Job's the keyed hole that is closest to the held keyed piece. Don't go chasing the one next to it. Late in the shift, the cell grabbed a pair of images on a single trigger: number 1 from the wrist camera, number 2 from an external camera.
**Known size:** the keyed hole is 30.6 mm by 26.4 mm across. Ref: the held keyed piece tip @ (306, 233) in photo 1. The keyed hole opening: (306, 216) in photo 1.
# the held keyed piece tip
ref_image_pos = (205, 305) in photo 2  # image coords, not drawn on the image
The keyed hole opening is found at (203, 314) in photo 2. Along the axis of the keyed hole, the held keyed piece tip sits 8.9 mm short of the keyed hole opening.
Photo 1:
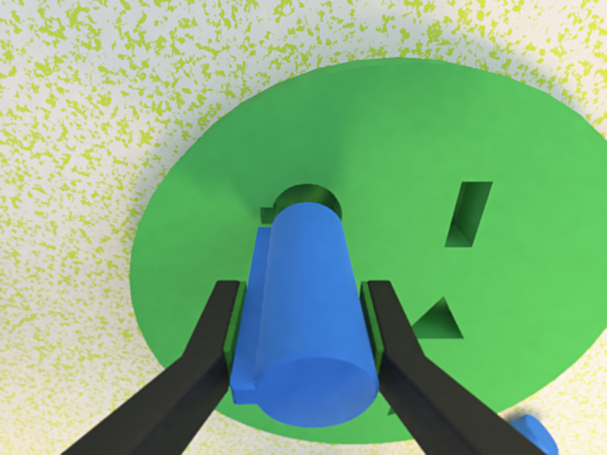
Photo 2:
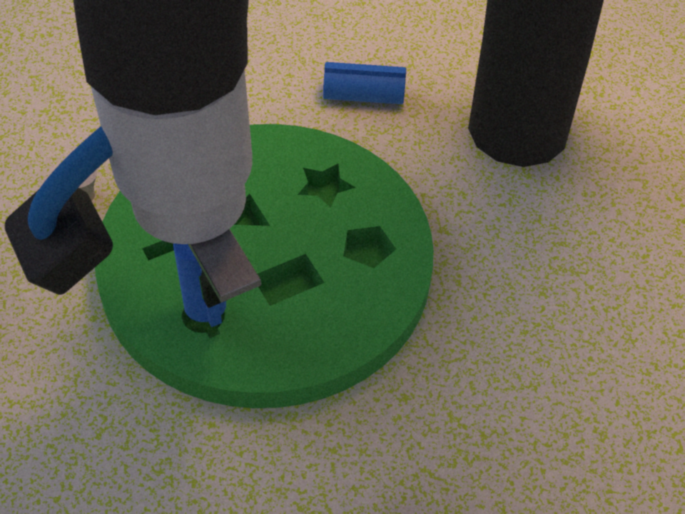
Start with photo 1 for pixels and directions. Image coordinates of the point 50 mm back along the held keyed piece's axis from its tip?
(313, 349)
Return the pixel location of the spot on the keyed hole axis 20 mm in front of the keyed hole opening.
(307, 246)
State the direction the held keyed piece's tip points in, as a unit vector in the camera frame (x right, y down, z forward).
[-0.02, -0.53, 0.85]
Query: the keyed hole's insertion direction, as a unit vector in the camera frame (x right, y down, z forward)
[0.00, -0.52, 0.85]
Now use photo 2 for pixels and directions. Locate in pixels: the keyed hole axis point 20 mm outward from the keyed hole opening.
(200, 296)
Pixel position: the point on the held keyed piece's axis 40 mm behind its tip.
(199, 266)
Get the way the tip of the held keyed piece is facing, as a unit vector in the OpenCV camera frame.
[-0.02, 0.62, 0.79]
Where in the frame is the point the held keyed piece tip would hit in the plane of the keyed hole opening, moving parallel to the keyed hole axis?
(206, 313)
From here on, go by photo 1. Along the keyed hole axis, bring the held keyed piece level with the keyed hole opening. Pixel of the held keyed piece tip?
(306, 220)
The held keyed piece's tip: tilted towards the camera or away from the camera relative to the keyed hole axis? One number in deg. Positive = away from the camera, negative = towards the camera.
0
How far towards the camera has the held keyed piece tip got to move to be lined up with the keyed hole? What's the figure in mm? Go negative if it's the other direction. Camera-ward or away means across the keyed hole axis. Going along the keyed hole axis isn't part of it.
2
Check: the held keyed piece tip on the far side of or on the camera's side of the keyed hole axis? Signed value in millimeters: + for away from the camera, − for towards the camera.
2
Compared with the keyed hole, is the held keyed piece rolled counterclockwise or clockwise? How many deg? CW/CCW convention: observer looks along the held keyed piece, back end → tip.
0 degrees
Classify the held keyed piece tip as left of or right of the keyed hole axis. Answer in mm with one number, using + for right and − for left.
0
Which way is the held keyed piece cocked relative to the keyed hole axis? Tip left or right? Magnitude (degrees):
left, 1 degree
